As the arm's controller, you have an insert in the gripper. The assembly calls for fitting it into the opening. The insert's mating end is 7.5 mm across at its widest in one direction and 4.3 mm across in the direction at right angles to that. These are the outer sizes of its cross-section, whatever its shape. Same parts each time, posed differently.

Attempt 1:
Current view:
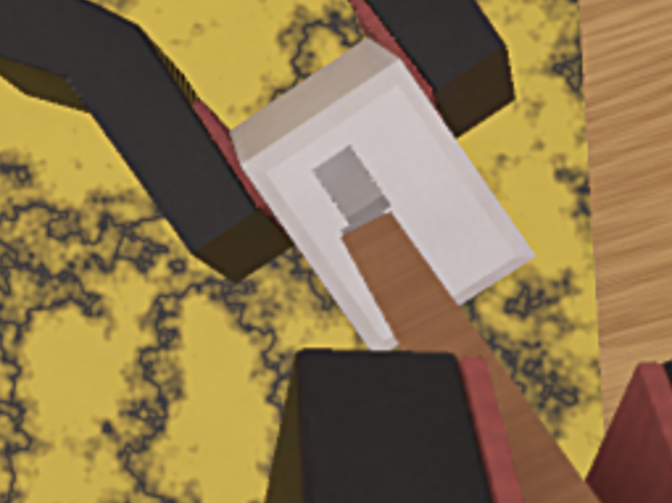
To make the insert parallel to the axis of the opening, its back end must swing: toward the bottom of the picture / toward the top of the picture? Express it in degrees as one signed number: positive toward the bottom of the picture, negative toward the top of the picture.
-5.1
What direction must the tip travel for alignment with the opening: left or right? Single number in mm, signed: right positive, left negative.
1
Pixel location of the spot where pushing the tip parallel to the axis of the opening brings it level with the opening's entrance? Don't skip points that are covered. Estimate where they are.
(343, 197)
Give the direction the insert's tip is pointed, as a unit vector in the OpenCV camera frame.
[0.01, -0.21, 0.98]

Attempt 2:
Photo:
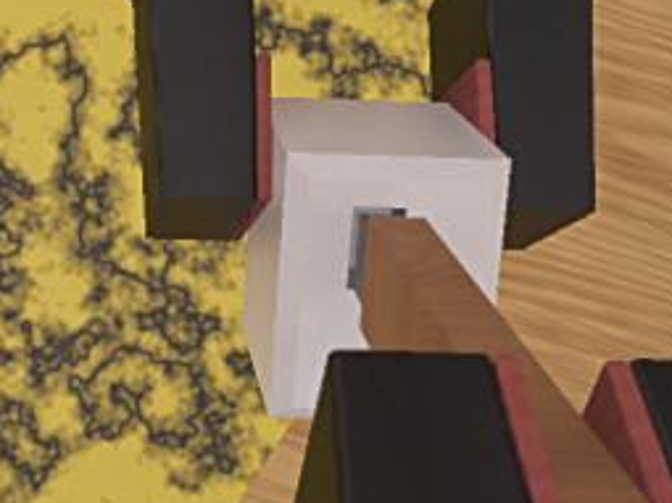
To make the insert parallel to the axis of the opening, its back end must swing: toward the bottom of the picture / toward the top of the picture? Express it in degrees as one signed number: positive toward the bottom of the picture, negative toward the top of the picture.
0.0
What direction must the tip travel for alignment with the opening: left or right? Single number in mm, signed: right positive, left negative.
0
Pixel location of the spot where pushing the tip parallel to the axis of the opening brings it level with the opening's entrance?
(376, 248)
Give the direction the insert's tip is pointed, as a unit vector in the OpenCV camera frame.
[0.01, -0.21, 0.98]

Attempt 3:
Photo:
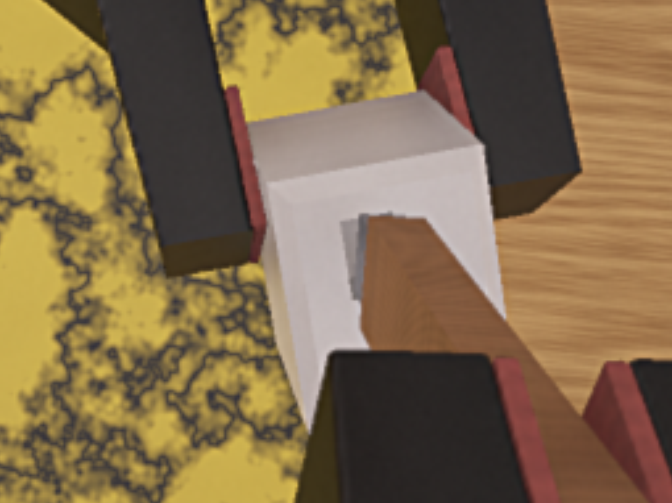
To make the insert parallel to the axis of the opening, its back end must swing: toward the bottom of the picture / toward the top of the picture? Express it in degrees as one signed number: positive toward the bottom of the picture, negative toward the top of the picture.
0.0
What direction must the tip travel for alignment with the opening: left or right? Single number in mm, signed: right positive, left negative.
0
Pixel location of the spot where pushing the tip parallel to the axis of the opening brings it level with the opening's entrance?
(369, 238)
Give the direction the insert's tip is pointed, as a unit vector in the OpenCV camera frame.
[0.01, -0.21, 0.98]
